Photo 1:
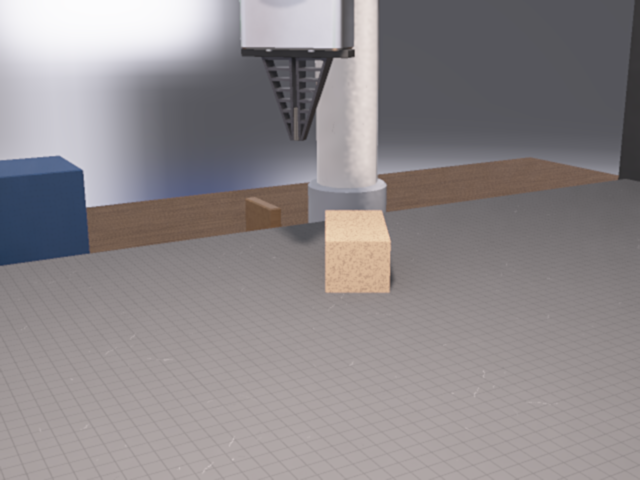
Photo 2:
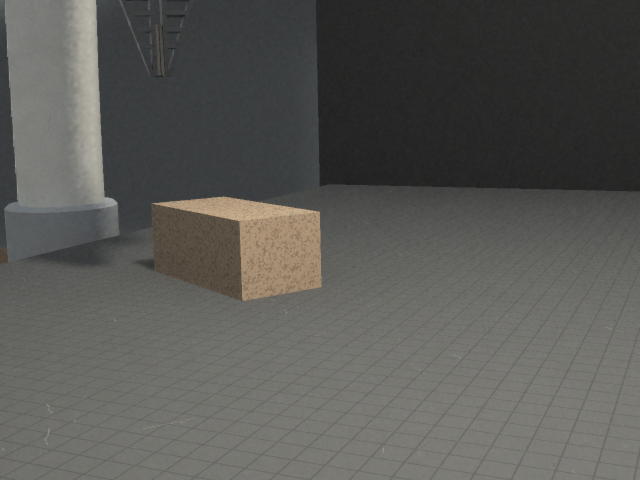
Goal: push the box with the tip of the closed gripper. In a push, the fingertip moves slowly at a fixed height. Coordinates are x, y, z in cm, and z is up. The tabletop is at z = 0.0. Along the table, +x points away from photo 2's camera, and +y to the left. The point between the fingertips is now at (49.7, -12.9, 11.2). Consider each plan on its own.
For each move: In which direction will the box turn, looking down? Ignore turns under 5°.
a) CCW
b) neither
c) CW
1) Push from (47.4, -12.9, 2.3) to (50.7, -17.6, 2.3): a
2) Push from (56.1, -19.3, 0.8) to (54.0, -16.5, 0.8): b
